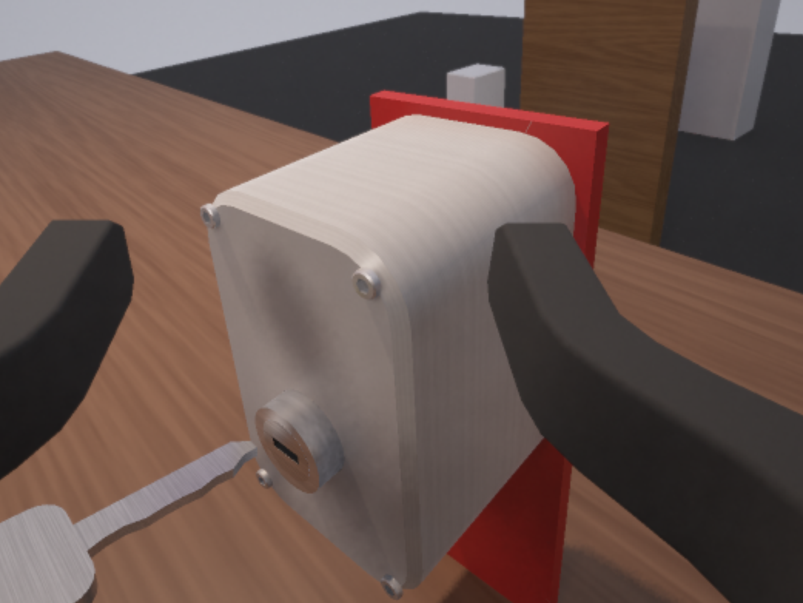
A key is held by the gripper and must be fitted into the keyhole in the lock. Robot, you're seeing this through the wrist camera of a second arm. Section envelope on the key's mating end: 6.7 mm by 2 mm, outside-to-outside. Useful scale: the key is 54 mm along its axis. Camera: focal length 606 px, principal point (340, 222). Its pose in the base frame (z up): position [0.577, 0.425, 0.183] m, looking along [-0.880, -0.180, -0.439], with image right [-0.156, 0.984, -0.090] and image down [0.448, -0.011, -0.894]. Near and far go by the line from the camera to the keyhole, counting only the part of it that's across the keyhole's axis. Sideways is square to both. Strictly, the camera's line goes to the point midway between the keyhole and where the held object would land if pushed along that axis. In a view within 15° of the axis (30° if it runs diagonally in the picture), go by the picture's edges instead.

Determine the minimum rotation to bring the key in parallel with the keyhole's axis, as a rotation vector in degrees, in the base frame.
[4, 6, 5]
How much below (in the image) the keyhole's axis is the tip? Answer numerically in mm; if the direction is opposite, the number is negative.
-3.8
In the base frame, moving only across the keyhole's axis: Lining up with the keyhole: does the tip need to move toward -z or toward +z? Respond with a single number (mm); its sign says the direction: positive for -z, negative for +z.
-2.3
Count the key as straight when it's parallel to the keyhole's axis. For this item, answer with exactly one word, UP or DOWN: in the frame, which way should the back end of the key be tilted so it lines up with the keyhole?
DOWN
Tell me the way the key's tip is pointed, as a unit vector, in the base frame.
[-0.76, 0.64, -0.12]
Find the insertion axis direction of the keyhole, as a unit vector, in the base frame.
[-0.81, 0.58, 0.00]
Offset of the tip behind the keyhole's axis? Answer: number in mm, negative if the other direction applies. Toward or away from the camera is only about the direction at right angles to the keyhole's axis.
6.3
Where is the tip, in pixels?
(254, 448)
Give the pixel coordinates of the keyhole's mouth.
(285, 450)
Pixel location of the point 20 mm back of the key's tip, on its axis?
(154, 503)
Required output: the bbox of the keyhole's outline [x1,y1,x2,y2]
[272, 436, 299, 465]
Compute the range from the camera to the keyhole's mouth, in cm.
11.8 cm
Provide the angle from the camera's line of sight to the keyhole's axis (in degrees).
67.6
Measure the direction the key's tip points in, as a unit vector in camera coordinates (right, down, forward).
[0.76, -0.24, 0.61]
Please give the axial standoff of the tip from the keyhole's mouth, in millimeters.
2.3
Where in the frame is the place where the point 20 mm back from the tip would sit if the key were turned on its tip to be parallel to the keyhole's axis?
(161, 519)
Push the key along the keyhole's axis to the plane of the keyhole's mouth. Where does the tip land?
(263, 441)
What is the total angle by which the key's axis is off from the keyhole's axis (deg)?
8.4
